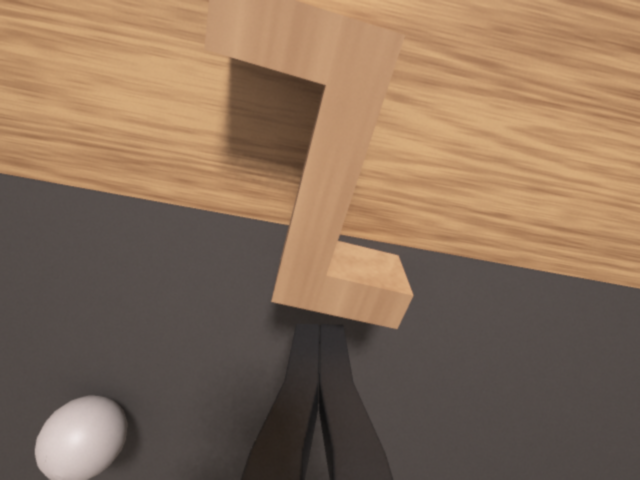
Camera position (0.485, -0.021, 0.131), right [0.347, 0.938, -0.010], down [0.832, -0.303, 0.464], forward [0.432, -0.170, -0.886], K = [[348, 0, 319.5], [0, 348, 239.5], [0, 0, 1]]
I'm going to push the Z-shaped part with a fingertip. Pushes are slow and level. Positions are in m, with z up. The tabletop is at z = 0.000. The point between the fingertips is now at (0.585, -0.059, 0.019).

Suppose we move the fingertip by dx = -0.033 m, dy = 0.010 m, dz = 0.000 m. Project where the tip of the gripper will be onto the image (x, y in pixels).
(315, 270)

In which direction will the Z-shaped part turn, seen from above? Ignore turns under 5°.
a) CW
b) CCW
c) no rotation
c

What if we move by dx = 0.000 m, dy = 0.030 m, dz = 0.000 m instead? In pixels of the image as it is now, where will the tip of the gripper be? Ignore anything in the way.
(387, 320)

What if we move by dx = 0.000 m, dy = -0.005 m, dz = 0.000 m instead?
(309, 342)
